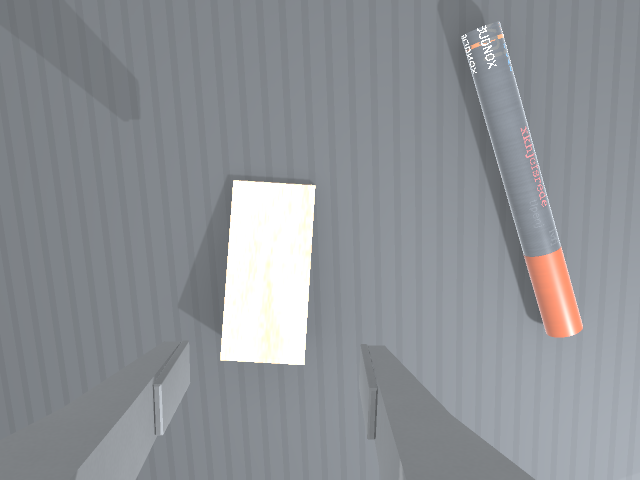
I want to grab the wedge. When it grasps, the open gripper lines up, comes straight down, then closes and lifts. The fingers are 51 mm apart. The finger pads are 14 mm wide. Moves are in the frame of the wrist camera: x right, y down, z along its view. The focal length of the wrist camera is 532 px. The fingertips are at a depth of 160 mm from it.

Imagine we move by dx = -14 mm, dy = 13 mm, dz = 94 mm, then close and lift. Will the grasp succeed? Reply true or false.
true

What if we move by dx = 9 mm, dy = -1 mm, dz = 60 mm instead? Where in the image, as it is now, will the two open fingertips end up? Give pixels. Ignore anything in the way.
[247, 327] and [370, 329]

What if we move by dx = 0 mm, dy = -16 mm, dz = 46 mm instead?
[218, 292] and [350, 295]
